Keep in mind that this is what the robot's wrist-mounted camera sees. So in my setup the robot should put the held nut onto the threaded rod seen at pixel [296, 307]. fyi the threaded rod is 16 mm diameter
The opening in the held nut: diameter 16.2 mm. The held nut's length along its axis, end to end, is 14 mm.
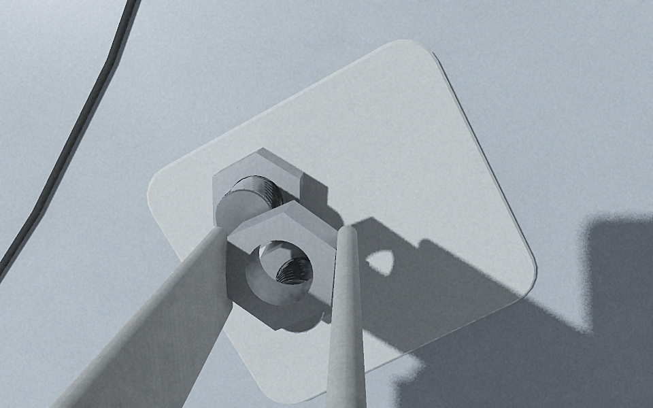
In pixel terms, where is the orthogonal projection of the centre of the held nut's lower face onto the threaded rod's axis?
[295, 312]

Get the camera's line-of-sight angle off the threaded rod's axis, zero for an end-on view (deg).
24°

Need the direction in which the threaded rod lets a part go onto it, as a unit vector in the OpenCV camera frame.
[0.03, -0.22, 0.97]

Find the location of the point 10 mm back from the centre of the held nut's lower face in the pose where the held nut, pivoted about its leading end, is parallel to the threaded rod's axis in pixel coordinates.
[285, 267]

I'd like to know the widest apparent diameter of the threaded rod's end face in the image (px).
53 px

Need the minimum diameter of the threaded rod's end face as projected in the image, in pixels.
50 px

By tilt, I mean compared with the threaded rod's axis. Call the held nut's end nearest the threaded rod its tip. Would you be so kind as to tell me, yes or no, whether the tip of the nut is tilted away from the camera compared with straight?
No

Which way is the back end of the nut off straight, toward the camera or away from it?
Away from the camera, by 2°.

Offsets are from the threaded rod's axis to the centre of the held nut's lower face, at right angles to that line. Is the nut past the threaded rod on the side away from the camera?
No

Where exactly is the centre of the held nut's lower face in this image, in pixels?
[290, 255]

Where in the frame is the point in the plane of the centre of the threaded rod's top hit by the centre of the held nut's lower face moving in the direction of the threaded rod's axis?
[291, 251]

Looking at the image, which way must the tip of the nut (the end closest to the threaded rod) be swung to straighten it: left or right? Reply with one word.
left

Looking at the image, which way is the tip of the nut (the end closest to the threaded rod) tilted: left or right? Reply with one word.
right

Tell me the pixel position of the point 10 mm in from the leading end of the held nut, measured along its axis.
[282, 268]

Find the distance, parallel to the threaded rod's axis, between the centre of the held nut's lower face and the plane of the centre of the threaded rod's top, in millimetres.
3.6 mm

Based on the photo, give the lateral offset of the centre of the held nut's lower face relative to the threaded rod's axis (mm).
16.0 mm
